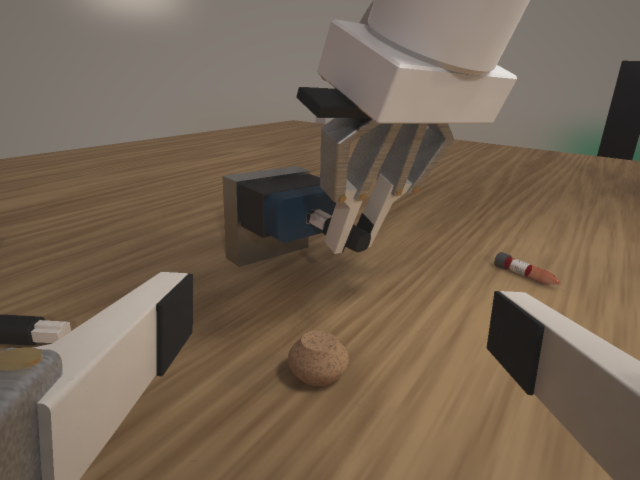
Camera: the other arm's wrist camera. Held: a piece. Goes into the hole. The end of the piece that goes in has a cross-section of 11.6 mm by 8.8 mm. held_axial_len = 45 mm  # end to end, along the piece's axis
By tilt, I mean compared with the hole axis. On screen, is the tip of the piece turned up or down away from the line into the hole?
up

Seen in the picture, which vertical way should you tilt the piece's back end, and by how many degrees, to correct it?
Up, 5°

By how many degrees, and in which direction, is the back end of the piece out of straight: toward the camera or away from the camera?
9°, away from the camera

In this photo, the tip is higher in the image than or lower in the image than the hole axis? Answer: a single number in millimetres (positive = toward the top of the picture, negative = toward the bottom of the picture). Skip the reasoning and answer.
1

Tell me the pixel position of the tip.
(315, 216)

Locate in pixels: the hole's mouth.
(313, 217)

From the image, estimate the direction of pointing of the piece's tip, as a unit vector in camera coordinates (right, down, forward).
[-0.70, -0.41, 0.58]

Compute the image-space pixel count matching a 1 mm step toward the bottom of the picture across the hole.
1.4

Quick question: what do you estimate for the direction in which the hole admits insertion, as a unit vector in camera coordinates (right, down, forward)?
[-0.64, -0.30, 0.70]

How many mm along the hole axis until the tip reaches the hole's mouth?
1 mm

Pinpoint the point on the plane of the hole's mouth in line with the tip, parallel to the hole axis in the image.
(314, 216)

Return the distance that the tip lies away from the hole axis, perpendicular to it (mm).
1 mm
